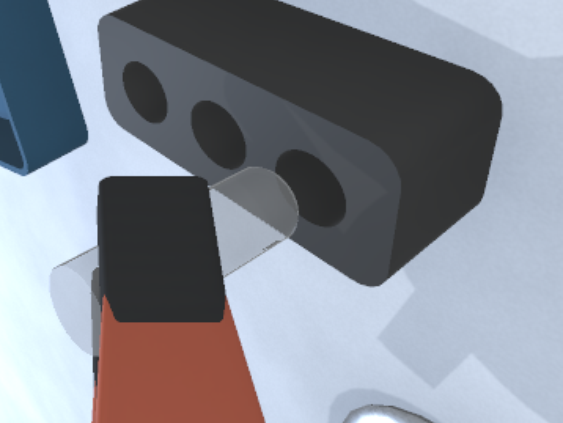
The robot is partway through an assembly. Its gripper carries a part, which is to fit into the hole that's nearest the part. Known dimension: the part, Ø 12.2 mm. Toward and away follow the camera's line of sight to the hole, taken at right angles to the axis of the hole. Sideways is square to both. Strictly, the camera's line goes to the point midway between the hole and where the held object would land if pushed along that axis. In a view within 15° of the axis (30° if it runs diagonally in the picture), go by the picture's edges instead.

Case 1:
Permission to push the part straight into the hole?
No. Tilt the part's rear end 3° toward the bottom of the picture and 8° away from the viewer, pivoting on its tip. Shift the part 2 mm toward the bottom of the picture and 3 mm away from the viewer. Then push it straight in.
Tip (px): (268, 201)
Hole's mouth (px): (309, 188)
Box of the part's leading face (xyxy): [241, 168, 298, 234]
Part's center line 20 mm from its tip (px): (178, 252)
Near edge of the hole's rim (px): (332, 172)
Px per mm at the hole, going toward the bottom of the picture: 6.4
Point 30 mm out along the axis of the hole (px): (173, 281)
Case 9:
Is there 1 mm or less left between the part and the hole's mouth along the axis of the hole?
No
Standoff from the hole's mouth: 10 mm
